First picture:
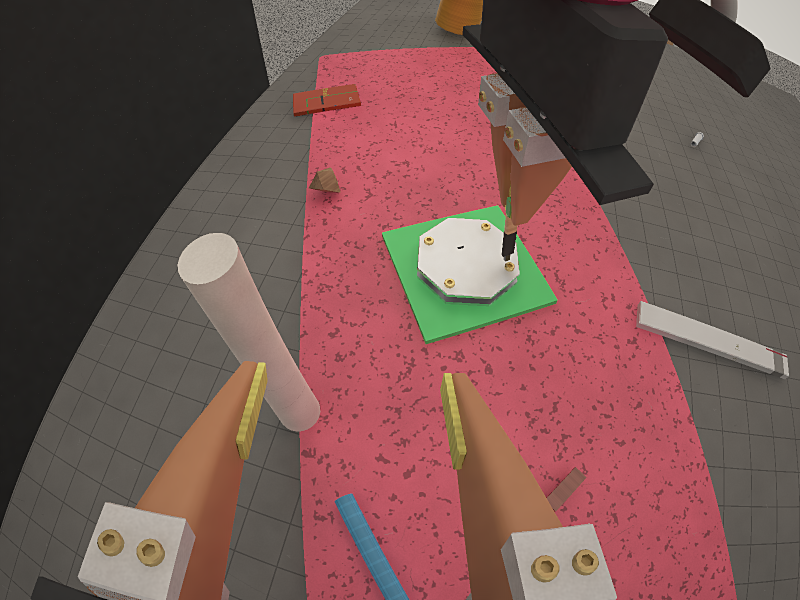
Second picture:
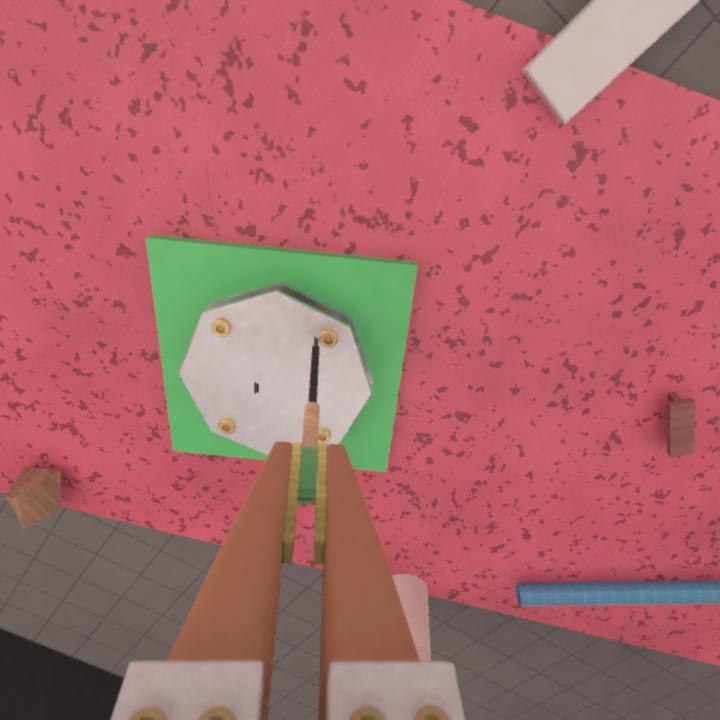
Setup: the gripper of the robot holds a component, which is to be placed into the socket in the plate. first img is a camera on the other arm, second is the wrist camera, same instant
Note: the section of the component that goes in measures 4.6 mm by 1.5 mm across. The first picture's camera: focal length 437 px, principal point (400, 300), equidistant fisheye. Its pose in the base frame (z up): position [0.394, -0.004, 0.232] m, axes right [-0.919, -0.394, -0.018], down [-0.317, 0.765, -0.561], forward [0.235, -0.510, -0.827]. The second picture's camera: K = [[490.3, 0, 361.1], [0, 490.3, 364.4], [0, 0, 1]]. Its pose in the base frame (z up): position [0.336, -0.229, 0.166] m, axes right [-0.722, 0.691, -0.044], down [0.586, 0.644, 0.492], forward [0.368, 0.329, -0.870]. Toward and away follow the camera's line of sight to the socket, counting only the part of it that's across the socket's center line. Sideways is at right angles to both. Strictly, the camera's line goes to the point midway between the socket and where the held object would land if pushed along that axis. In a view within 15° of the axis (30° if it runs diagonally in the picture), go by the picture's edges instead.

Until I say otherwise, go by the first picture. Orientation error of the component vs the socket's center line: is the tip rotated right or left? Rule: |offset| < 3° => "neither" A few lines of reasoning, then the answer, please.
Tip at (506, 260)
30 mm back along its center line: (510, 233)
If it were straight, that would be at (515, 228)
The difference has a component of 4.4 px left
At about 1.69 px/mm, that's 4.4 / 1.69 = 2.6 mm
Its rear end leans asin(2.6 / 30) = 5° that way, so its tip points right
So: Right
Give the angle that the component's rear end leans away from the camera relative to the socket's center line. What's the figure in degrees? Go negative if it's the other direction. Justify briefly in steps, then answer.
If it were straight, the component would be seen about 41° from end-on
It's seen about 31° from end-on
Its rear end leans 41 - 31 = 10° towards the camera, so its tip points away from the camera
So: -10
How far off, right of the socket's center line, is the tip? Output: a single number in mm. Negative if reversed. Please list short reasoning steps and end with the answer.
Tip at (506, 260), socket at (460, 247)
Gap along the axis ≈ 2.9 mm
Pushed straight in, it lands at (506, 263)
Its miss has a component of 47.5 px right
Scale that way ≈ 1.53 px/mm
Offset = 47.5 / 1.53 = 31.0 mm
So: 31.0
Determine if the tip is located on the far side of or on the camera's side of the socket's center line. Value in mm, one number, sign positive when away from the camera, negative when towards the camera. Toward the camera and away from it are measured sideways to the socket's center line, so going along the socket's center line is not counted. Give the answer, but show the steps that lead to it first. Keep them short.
The first picture: tip at (506, 260), socket at (460, 247)
The second picture: tip at (316, 341), socket at (256, 388)
Let g be the gap along the axis, d the offset away from the first picture's camera, and s the offset to the right in the first picture
s ≈ 31.2 mm
In the first picture it looks -3.7 mm out along the axis: 0.66 g + 0.75 d - 0.06 s = -3.7
In the second picture it looks 12.1 mm across the axis (right is positive): -0.97 d + 0.23 s = 12.1
Solving: g = 3.0 mm, d = -5.1 mm
So: -5.1
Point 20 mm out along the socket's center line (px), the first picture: (463, 226)
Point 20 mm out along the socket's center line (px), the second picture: (242, 420)
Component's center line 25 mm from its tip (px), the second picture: (313, 391)
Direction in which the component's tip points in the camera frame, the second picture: [-0.03, -0.64, 0.77]
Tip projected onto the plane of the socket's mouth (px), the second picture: (317, 337)
